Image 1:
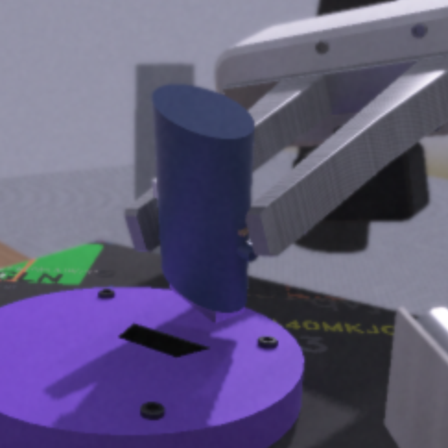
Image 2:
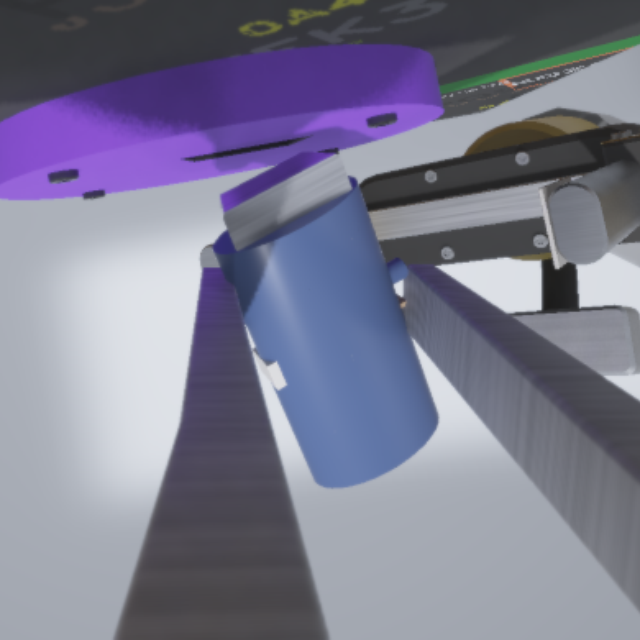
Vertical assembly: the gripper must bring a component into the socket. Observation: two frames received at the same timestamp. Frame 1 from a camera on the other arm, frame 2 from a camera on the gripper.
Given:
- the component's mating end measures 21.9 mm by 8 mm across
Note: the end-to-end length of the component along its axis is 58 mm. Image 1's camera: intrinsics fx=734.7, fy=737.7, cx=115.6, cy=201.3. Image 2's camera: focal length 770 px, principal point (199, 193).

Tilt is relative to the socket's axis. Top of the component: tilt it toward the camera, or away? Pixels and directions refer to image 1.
Away
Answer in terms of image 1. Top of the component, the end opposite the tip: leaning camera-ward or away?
Camera-ward
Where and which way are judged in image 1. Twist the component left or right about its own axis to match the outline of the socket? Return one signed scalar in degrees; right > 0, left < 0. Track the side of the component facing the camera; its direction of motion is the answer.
11
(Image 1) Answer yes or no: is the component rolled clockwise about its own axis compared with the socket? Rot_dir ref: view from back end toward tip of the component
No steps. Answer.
yes
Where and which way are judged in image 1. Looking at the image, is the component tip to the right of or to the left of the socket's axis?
right
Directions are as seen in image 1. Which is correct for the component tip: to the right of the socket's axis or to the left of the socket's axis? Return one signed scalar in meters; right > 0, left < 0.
0.0111
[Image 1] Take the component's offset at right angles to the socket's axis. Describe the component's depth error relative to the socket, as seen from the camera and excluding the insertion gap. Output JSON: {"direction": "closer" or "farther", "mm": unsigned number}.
{"direction": "farther", "mm": 12.6}
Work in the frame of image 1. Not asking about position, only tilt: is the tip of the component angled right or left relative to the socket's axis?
right
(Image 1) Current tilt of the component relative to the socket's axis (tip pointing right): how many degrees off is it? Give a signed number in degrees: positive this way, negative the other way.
2
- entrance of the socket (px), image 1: (158, 340)
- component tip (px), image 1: (203, 298)
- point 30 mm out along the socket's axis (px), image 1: (160, 223)
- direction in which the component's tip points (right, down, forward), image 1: [0.08, 0.77, 0.63]
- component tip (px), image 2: (270, 177)
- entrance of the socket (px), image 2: (244, 150)
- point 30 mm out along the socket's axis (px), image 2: (274, 311)
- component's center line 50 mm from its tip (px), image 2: (363, 411)
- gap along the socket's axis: 0.0069 m
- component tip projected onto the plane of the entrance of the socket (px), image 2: (263, 136)
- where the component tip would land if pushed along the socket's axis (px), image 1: (202, 323)
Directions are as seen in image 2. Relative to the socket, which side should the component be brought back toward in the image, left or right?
Left
